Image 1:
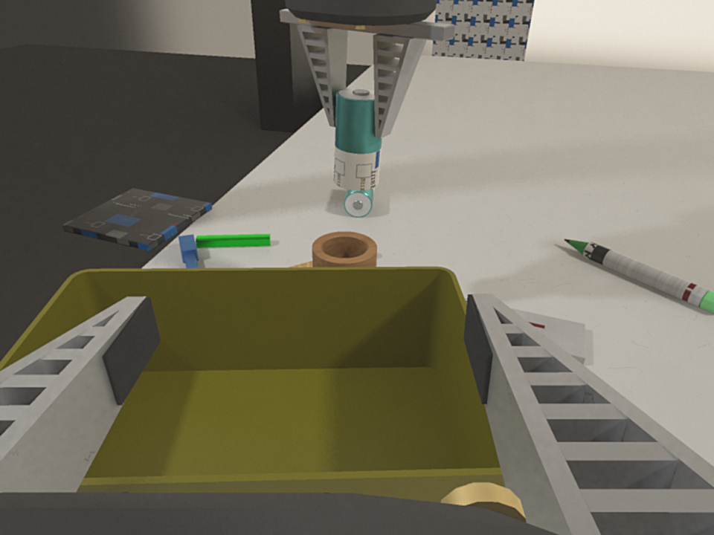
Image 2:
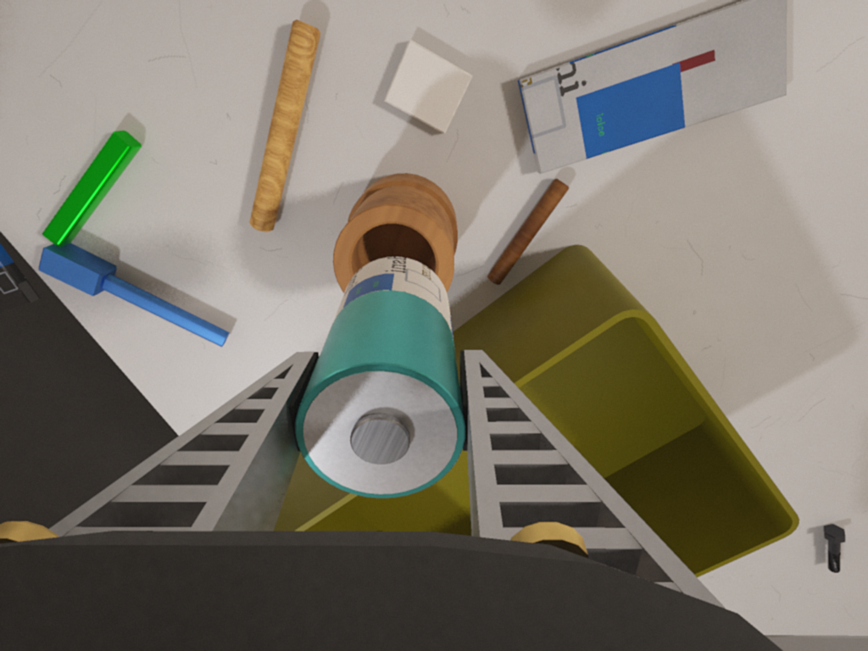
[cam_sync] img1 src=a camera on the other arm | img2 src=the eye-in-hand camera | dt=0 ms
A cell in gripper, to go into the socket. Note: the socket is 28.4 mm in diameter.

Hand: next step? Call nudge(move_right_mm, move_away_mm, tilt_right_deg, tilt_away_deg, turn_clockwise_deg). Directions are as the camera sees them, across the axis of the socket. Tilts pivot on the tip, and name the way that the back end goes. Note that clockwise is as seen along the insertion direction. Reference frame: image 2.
nudge(-3.7, 5.2, -2, 1, 0)
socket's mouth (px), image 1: [344, 246]
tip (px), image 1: [356, 181]
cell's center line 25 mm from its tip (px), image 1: [358, 139]
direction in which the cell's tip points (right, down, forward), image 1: [-0.05, 0.84, 0.54]
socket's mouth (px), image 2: [393, 266]
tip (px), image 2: [396, 306]
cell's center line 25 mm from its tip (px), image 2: [390, 356]
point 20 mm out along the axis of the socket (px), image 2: [386, 288]
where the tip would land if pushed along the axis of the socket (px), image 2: [408, 254]
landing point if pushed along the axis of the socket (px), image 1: [354, 246]
